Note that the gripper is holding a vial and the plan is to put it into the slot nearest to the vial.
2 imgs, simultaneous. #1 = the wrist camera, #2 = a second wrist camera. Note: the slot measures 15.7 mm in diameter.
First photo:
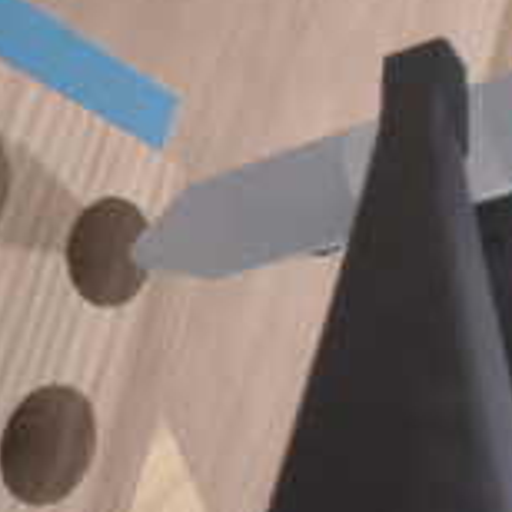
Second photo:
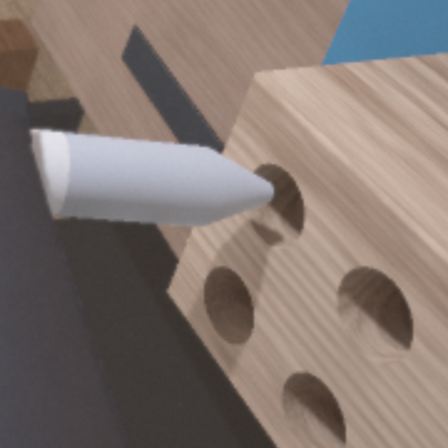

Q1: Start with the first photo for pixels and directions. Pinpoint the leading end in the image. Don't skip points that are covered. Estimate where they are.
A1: (138, 254)

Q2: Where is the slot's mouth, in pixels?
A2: (111, 252)

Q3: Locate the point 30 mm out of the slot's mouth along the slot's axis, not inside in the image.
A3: (271, 252)

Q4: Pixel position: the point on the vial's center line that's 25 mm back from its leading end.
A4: (280, 207)

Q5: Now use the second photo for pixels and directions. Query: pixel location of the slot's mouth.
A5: (273, 205)

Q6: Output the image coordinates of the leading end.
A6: (268, 192)

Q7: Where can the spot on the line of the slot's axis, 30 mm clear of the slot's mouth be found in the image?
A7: (135, 230)

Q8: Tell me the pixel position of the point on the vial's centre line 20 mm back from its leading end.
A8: (164, 183)

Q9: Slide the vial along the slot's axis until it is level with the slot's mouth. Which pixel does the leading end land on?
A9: (277, 191)

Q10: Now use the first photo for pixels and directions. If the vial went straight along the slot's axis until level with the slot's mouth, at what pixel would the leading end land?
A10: (128, 254)

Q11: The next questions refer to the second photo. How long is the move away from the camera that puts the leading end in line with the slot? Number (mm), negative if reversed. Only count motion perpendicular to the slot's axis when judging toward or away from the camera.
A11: 1.7

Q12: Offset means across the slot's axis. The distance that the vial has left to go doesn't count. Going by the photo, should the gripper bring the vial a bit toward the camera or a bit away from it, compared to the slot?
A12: A bit away from the camera, 1.7 mm.

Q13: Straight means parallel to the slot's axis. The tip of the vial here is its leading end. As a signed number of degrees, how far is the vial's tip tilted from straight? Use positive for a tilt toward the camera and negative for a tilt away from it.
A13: +10.0°

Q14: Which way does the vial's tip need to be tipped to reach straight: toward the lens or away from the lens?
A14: Away from the lens, by 10.0°.

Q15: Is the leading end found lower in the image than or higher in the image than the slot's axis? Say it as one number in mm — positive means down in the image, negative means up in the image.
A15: -2.5

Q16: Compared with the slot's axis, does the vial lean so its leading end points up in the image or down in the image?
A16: Down

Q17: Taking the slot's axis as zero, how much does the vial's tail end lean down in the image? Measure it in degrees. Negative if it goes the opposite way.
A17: -13.4
